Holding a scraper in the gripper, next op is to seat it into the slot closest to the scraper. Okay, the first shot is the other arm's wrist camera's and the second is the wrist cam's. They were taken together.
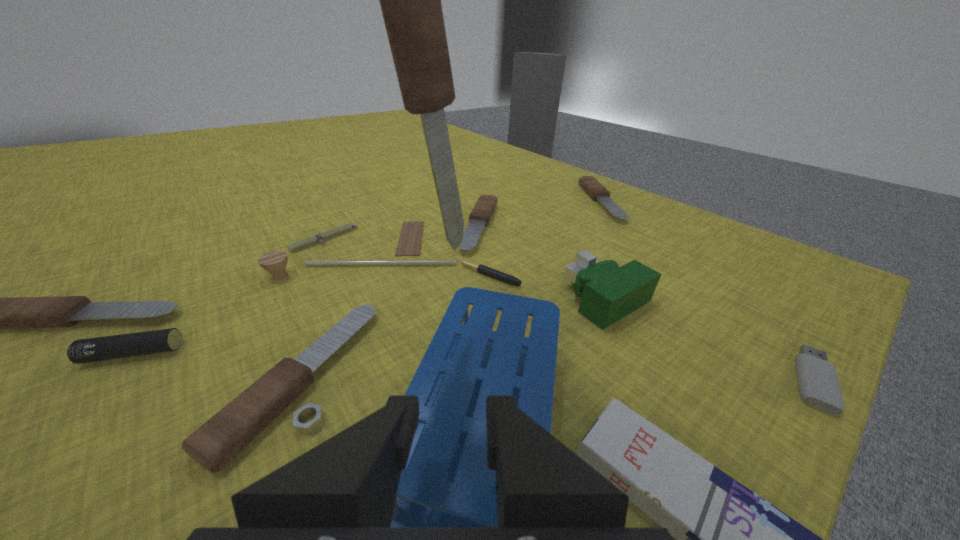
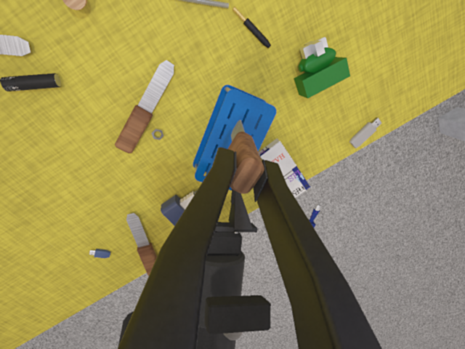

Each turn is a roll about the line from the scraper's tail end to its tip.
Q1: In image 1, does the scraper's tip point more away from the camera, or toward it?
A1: away
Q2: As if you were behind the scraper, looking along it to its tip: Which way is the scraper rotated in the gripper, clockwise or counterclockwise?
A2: clockwise
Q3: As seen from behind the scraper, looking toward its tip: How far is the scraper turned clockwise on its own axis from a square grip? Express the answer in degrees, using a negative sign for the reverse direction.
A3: 12.8
